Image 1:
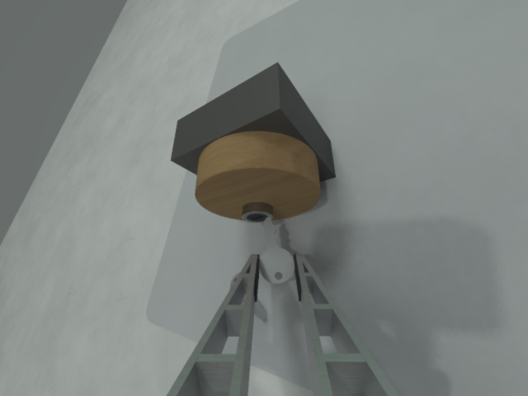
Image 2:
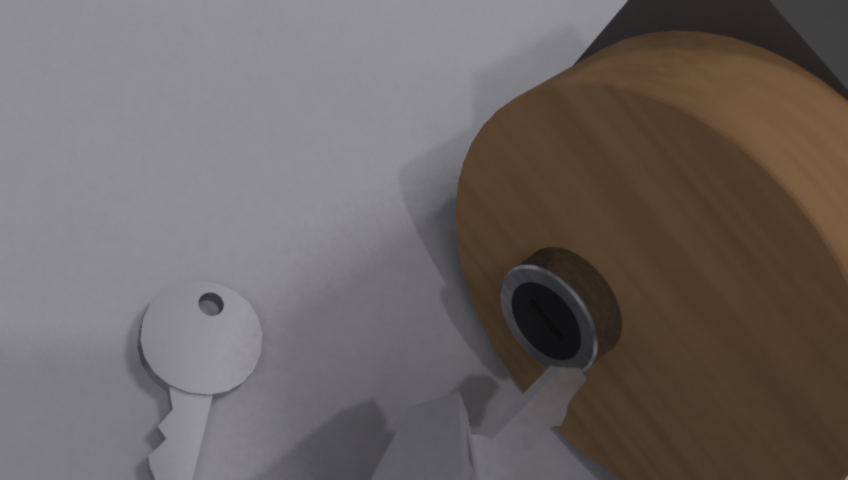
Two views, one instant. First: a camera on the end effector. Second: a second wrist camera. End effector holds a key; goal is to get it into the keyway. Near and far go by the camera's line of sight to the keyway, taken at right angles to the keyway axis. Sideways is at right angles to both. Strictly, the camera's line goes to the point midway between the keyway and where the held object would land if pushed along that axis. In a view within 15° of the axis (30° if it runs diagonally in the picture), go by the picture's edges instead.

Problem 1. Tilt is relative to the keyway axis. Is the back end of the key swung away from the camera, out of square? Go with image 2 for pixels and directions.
Yes
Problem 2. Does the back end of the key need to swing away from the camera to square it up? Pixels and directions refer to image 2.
No
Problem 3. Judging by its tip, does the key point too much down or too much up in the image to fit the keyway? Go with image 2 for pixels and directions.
up
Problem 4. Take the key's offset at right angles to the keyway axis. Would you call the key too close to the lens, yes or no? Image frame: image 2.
Yes
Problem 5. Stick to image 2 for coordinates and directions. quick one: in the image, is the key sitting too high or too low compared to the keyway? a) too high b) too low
b
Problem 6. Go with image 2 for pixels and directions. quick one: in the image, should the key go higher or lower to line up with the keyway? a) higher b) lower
a
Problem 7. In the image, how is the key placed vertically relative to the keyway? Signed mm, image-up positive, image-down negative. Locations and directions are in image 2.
-9 mm
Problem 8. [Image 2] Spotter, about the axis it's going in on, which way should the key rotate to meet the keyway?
Counterclockwise
